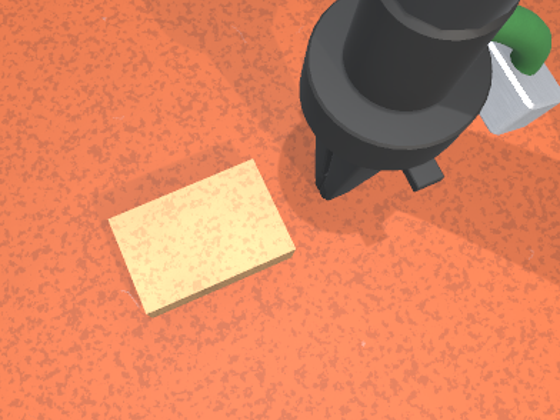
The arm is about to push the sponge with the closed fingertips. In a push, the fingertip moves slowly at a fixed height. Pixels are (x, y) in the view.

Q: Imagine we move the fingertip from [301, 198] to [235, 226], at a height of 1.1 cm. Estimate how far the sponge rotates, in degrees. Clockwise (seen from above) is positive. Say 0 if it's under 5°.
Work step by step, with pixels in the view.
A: In the view, it goes mostly left.
The center of mass is at [202, 239].
The push's line passes through the center of mass.
Pushing left, through the center of mass, slides it with almost no turn.
Answer: 0
